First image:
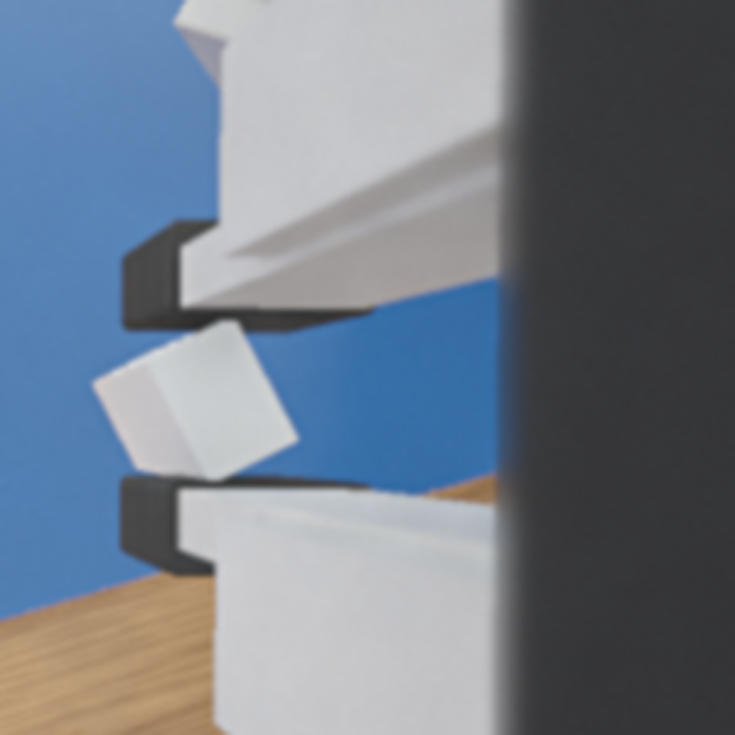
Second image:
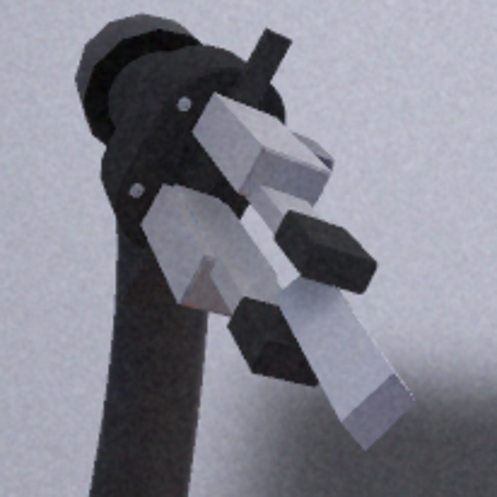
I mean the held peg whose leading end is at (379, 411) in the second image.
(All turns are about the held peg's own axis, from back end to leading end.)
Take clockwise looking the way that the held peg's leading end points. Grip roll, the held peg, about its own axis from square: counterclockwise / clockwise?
counterclockwise

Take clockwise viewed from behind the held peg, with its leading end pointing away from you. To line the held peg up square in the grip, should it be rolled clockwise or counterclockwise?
clockwise
